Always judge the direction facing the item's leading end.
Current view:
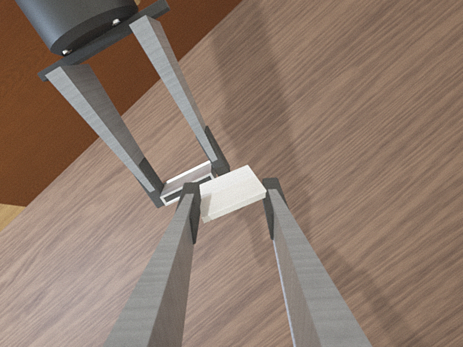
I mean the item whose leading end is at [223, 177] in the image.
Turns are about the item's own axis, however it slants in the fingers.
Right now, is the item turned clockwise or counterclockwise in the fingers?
clockwise
